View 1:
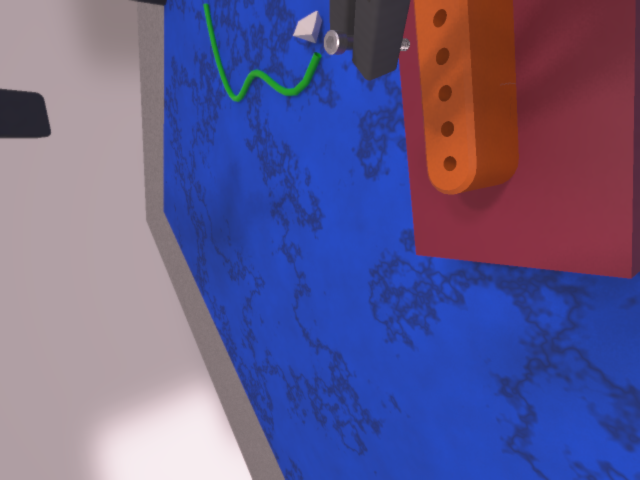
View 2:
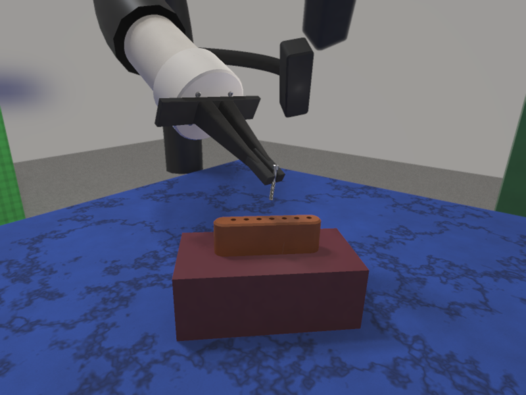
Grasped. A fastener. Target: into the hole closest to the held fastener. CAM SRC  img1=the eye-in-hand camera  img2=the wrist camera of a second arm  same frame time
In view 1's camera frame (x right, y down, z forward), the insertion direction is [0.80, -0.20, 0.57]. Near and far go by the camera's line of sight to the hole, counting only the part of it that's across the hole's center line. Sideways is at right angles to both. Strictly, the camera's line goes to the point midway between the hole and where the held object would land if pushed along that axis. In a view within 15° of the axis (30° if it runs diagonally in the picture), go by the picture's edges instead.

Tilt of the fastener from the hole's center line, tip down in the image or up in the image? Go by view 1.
Up
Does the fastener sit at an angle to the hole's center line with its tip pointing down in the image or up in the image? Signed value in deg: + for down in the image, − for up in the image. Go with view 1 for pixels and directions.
-4
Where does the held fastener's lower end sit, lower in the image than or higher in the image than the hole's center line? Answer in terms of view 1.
Higher
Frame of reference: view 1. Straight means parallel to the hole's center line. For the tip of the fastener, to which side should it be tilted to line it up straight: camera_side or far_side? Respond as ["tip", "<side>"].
["tip", "camera_side"]
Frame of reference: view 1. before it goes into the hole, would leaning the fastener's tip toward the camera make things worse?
no
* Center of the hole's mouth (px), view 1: [442, 56]
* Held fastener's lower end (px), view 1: [405, 44]
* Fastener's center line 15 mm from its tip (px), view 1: [368, 43]
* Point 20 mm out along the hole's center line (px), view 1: [395, 48]
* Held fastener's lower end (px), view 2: [270, 199]
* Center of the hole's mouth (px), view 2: [271, 218]
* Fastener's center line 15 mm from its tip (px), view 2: [273, 181]
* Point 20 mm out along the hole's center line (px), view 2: [272, 195]
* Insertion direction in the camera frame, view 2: [-0.03, 0.94, 0.34]
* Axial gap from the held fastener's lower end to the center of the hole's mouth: 16 mm
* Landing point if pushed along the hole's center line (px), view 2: [270, 218]
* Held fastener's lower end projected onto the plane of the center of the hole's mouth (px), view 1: [442, 51]
